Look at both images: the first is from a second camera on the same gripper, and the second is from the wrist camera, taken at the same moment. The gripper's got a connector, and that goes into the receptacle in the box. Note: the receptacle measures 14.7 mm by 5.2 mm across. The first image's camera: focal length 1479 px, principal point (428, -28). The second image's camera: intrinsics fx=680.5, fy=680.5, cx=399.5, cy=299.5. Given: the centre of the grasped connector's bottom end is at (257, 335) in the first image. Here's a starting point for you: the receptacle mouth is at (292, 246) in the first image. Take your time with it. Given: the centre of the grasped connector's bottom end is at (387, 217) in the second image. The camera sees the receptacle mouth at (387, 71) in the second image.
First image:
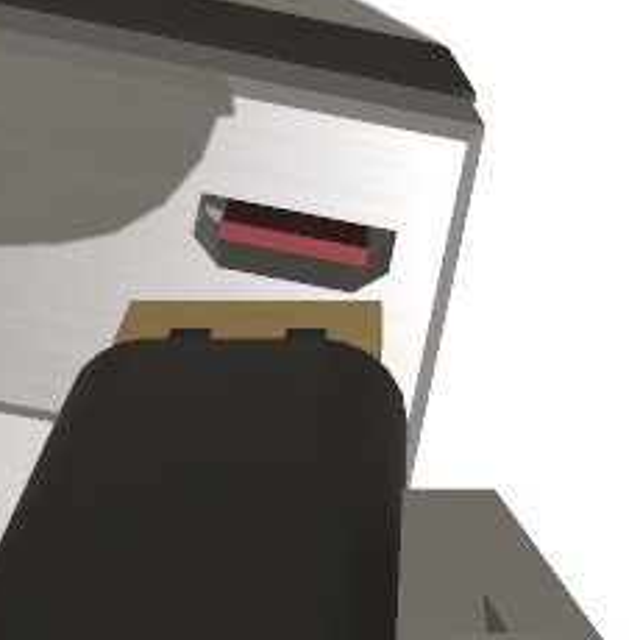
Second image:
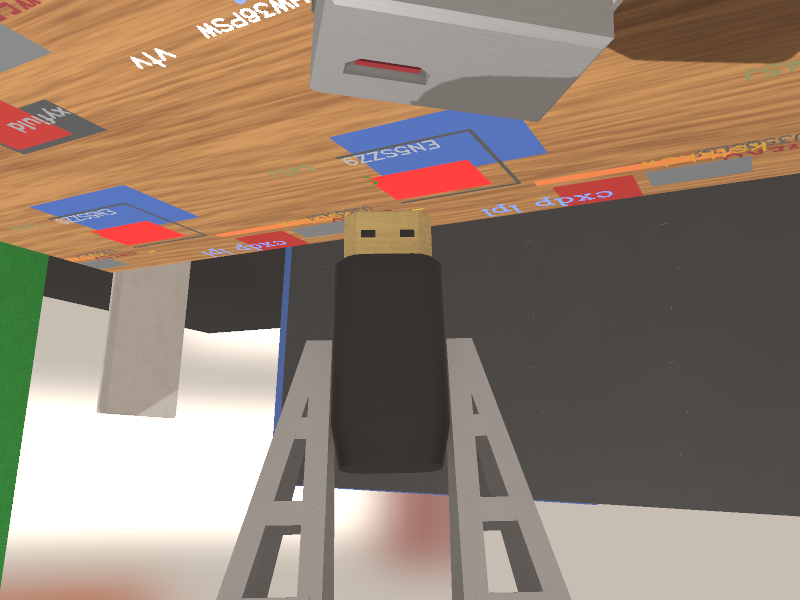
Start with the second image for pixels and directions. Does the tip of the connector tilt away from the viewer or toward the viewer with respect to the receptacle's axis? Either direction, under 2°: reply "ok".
away
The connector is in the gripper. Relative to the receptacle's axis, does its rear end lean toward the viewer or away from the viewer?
toward
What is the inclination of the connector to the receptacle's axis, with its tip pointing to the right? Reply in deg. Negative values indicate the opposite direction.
-2
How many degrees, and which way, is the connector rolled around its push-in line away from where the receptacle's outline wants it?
12° counterclockwise.
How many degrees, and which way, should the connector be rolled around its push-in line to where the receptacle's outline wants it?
12° clockwise.
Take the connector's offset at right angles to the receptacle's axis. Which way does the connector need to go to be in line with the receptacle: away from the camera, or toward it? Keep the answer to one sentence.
It needs to go toward the camera.
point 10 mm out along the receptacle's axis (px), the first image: (285, 280)
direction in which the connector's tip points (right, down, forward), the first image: [0.00, -0.24, 0.97]
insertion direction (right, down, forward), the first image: [-0.05, -0.05, 1.00]
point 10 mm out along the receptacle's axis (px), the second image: (385, 125)
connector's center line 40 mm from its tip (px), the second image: (391, 465)
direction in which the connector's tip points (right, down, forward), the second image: [-0.02, -0.92, 0.40]
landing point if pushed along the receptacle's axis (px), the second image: (392, 74)
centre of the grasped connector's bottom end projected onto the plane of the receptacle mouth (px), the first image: (281, 232)
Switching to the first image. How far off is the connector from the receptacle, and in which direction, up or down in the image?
1 mm up
